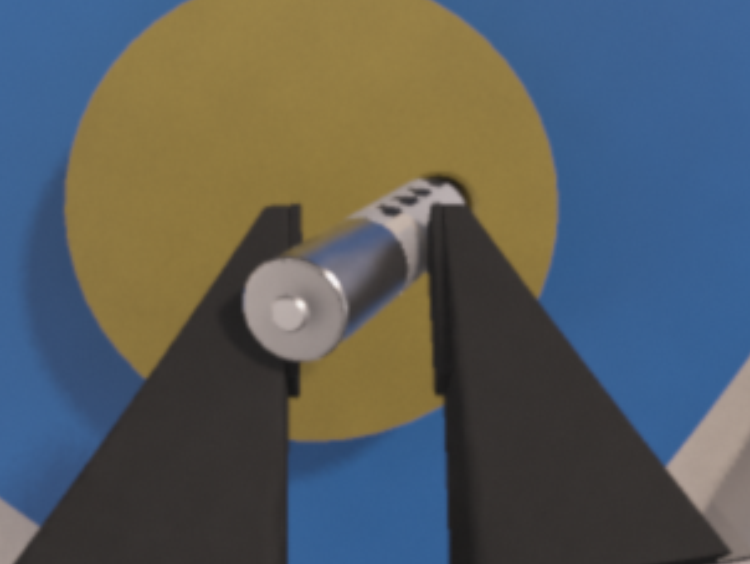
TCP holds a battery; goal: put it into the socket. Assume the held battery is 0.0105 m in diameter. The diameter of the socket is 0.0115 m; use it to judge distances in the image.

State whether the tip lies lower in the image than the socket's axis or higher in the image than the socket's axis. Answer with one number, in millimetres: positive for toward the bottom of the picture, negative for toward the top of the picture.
-6.1
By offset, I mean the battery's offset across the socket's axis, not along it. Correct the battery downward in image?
Yes
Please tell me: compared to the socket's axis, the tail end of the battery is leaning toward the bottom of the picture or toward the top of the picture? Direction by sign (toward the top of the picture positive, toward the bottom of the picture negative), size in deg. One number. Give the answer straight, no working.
-1
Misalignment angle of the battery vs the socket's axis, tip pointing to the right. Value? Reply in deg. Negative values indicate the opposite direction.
22
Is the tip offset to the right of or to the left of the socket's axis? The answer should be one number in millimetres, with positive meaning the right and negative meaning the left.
-4.9
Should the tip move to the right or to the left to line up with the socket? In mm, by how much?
right, 4.9 mm
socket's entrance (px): (438, 210)
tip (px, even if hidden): (428, 216)
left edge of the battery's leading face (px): (391, 214)
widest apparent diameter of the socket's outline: 71 px
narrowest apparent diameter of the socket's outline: 67 px
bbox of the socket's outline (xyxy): [403, 176, 473, 244]
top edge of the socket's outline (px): (439, 176)
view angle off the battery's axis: 20 degrees
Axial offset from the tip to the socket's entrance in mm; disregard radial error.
Can't tell exactly when looking along the axis: roughly 32 to 51 mm. A side view would help.
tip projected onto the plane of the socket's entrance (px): (408, 175)
